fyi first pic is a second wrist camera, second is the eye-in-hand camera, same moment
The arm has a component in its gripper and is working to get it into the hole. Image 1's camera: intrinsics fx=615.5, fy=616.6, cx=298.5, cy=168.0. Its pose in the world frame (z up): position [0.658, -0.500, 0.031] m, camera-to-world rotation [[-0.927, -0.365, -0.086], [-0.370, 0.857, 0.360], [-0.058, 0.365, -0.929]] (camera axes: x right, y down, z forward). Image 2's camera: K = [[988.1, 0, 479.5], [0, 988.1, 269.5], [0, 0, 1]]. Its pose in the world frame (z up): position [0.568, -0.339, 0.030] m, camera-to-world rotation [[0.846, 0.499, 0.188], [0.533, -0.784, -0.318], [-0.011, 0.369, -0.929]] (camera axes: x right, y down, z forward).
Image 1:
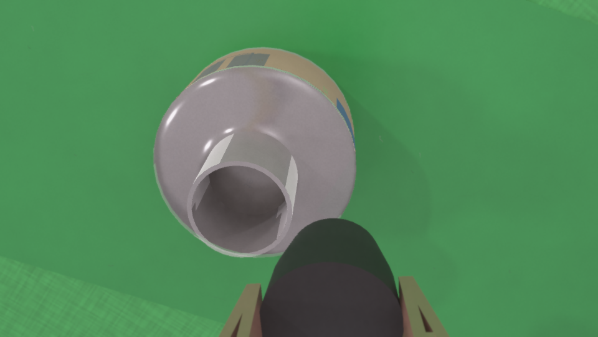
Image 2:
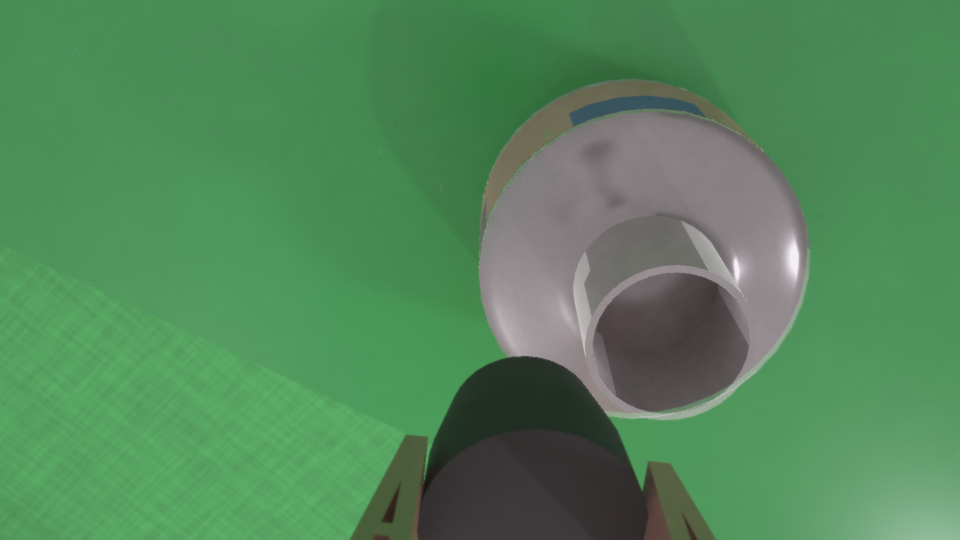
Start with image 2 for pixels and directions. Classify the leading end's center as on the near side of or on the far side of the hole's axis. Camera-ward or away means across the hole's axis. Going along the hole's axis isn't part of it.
near side
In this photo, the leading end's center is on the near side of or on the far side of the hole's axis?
near side
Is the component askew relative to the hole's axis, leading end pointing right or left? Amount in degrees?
1° left
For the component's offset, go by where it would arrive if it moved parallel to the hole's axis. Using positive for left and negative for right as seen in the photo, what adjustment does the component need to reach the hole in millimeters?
-32.6 mm
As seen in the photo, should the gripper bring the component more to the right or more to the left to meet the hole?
It should bring it more to the right.
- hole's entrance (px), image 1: (239, 210)
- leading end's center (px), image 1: (334, 259)
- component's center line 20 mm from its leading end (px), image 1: (332, 297)
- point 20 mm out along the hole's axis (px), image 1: (230, 236)
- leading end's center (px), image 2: (522, 421)
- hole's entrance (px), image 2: (670, 345)
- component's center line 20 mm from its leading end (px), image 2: (528, 483)
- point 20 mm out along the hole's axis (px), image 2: (687, 388)
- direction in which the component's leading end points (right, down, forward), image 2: [-0.01, -0.37, 0.93]
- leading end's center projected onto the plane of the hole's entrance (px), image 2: (517, 332)
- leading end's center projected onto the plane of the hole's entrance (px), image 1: (334, 204)
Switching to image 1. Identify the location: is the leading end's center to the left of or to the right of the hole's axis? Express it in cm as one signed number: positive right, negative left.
+3.32
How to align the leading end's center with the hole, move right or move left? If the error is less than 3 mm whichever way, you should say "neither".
left
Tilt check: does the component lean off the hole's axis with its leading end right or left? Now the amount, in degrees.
1° right
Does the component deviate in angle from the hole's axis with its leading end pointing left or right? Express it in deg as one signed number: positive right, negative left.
+1
